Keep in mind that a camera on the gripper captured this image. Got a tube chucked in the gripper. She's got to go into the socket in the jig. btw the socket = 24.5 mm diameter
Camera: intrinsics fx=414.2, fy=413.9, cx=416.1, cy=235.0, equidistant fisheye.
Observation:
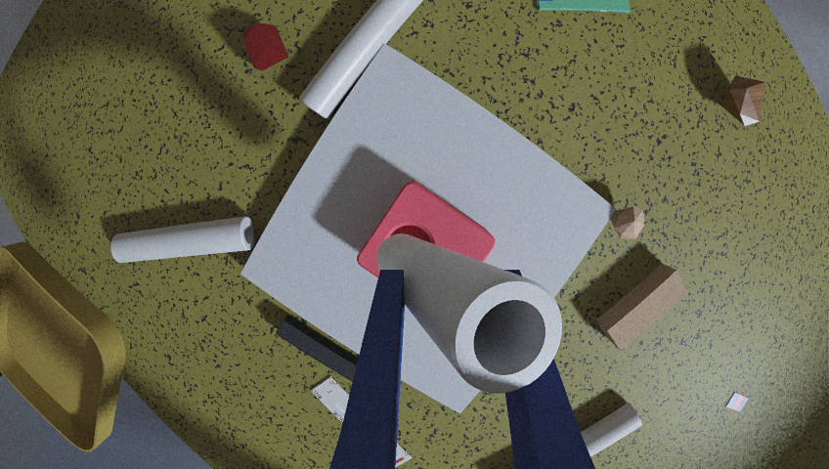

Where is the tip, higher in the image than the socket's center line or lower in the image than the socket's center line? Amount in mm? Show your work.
Tip at [400, 258], socket at [409, 247]
Gap along the axis ≈ 39.1 mm
Pushed straight in, it lands at [405, 242]
Its miss has a component of 5.3 px toward the top of the picture
Scale that way ≈ 1.81 px/mm
Offset = 5.3 / 1.81 = 2.9 mm
So: higher, 2.9 mm
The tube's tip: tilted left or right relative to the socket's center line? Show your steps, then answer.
Tip at [400, 258]
50 mm back along its center line: [426, 276]
If it were straight, that would be at [391, 291]
The difference has a component of 34.1 px right
At about 3.02 px/mm, that's 34.1 / 3.02 = 11.3 mm
Its rear end leans asin(11.3 / 50) = 13° that way, so its tip points left
So: left
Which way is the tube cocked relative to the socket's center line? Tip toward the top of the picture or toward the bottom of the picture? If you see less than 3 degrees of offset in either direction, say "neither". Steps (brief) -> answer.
Tip at [400, 258]
50 mm back along its center line: [426, 276]
If it were straight, that would be at [391, 291]
The difference has a component of 13.3 px toward the top of the picture
At about 2.89 px/mm, that's 13.3 / 2.89 = 4.6 mm
Its rear end leans asin(4.6 / 50) = 5° that way, so its tip points toward the bottom of the picture
So: down
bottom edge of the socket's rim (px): [409, 269]
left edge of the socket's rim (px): [386, 247]
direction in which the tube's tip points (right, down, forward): [-0.20, -0.07, 0.98]
